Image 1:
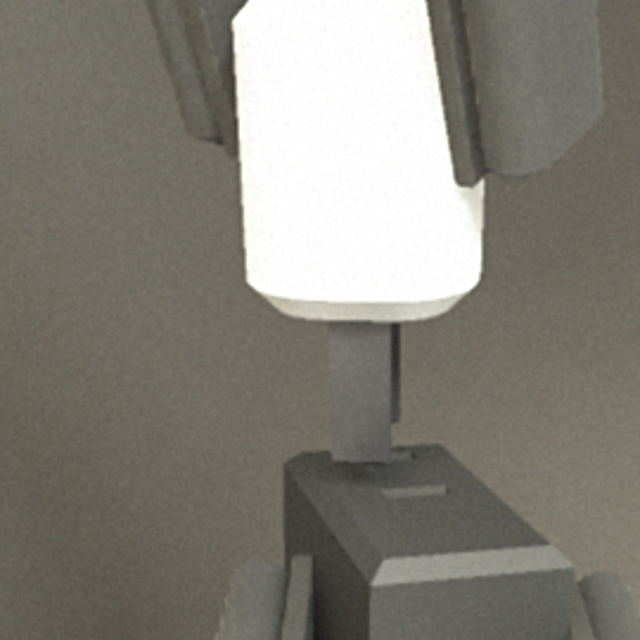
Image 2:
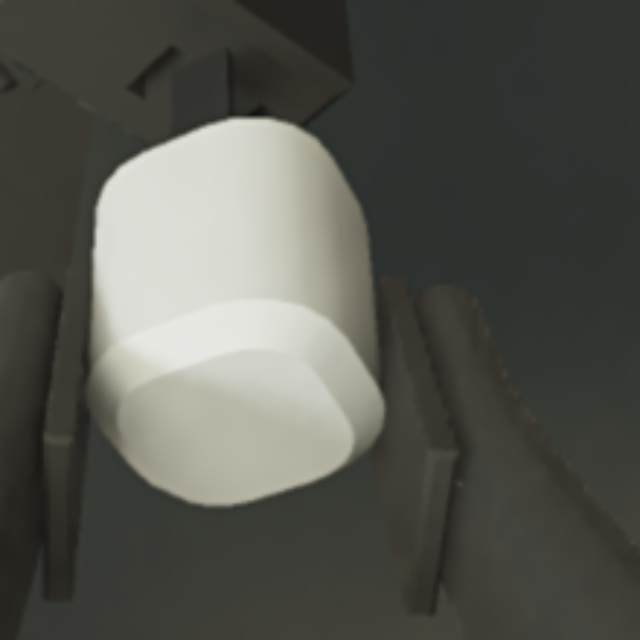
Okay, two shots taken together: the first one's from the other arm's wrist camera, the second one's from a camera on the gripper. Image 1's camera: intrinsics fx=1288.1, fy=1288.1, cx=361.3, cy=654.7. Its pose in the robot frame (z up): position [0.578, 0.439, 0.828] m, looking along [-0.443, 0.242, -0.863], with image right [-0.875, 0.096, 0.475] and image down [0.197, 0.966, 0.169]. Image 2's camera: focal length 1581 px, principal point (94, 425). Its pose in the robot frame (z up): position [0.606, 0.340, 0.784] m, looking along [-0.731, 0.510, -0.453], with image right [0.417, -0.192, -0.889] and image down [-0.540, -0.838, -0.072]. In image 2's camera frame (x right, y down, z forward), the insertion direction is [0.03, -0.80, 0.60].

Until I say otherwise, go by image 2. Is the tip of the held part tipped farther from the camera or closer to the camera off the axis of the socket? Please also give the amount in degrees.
Farther, 4.7°

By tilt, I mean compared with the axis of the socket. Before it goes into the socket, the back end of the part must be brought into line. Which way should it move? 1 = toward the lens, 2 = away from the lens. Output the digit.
2

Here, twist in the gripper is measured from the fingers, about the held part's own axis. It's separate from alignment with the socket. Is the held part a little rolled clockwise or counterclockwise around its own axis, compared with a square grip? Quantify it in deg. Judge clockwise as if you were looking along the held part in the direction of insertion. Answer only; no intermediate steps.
Counterclockwise, 30.3°

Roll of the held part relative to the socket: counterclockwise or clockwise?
Clockwise

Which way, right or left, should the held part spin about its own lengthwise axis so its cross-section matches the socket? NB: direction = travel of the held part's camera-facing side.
Left

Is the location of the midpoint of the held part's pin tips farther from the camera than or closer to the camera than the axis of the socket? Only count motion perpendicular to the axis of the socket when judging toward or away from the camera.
Closer

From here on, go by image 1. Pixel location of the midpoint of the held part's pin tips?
(367, 441)

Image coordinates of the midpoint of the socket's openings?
(400, 473)

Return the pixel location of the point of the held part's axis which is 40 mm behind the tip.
(364, 50)

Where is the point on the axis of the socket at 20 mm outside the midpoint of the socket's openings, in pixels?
(406, 295)

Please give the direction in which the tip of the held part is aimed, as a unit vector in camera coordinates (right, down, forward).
[0.01, 0.86, 0.51]

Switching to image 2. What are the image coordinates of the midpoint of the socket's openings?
(203, 102)

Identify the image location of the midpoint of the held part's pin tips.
(230, 106)

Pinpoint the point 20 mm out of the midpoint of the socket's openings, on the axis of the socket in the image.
(206, 235)

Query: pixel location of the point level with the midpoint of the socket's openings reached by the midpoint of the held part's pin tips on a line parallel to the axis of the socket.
(229, 81)

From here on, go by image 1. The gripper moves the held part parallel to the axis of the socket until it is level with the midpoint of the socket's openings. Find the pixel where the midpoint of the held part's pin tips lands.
(366, 475)
